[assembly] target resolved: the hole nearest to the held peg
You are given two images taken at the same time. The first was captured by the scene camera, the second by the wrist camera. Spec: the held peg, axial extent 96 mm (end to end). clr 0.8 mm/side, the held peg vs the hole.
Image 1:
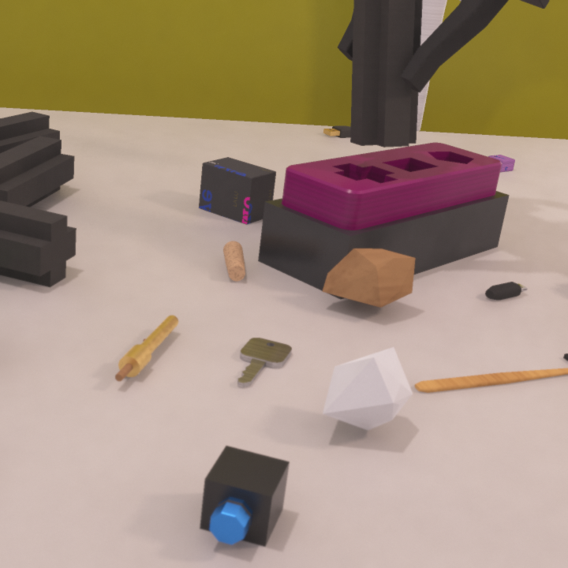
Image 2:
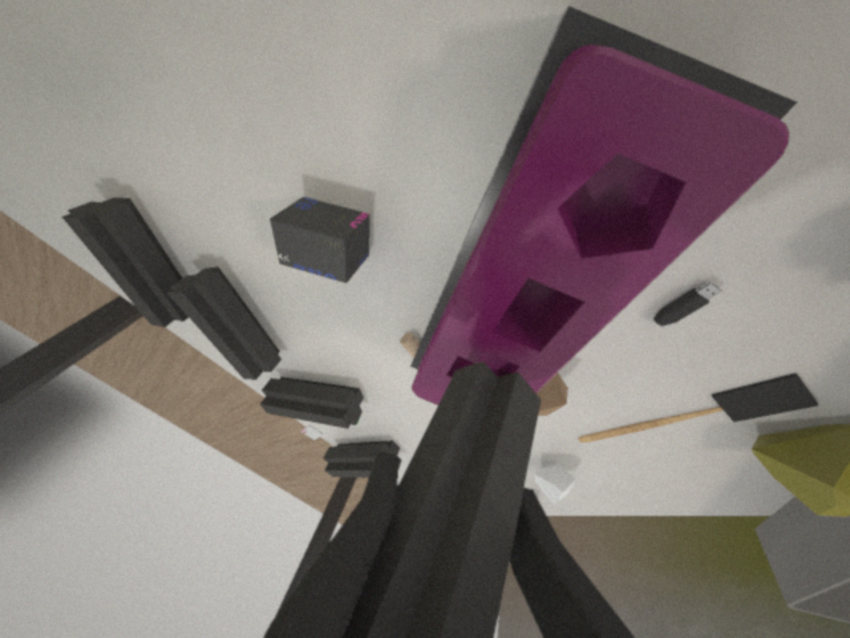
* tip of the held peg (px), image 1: [383, 142]
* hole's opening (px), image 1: [364, 172]
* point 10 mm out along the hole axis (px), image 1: [367, 156]
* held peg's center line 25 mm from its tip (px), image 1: [384, 100]
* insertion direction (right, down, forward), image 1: [-0.12, 0.92, 0.38]
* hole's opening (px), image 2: [486, 380]
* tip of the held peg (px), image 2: [494, 395]
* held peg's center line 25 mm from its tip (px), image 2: [476, 444]
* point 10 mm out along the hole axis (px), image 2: [483, 396]
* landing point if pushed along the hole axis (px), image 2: [498, 365]
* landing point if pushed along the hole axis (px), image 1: [378, 170]
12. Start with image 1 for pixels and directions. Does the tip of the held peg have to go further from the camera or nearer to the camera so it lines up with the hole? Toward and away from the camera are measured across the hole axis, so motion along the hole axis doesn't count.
nearer
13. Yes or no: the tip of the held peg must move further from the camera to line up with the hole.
no
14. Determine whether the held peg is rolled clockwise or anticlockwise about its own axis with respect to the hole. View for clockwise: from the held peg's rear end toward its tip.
clockwise
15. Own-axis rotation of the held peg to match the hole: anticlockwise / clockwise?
anticlockwise
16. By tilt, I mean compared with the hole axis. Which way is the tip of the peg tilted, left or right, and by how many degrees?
Right, 7 degrees
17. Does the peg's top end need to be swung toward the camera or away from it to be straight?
The top end needs to be swung toward the camera.
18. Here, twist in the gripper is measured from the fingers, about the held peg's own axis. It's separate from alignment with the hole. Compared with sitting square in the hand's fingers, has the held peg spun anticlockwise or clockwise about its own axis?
clockwise
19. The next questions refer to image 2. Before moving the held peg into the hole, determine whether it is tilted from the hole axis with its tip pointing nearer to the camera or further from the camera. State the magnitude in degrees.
further, 3°
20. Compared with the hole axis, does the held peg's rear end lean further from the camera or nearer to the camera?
nearer
